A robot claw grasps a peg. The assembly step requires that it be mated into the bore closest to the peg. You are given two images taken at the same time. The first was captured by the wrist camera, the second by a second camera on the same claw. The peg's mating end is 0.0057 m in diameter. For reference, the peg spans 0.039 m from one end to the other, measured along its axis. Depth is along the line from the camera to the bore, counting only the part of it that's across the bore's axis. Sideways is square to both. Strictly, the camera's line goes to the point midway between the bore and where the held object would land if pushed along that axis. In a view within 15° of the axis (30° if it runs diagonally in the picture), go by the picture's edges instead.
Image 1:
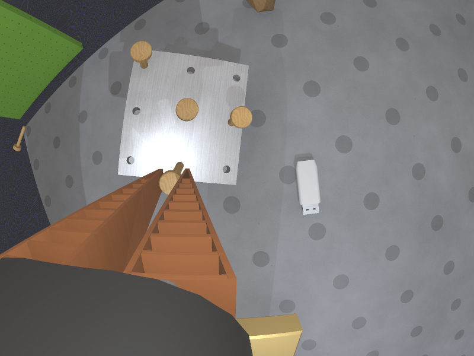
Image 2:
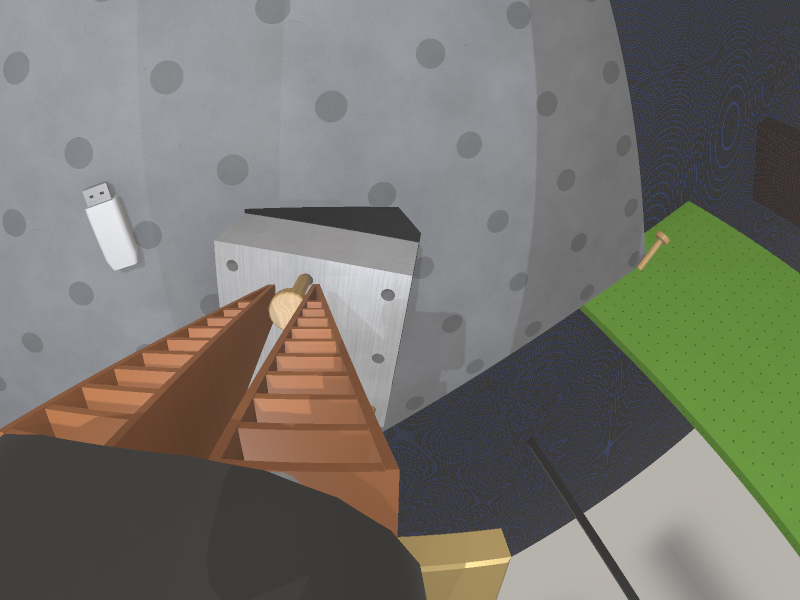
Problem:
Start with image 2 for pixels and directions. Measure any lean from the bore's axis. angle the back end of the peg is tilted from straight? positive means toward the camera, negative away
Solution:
+17°
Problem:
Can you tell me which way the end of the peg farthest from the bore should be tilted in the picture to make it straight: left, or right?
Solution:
Left
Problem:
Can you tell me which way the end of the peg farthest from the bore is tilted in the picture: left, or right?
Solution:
Right
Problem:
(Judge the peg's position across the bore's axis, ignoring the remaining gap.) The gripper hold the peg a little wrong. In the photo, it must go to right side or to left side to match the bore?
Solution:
Right side
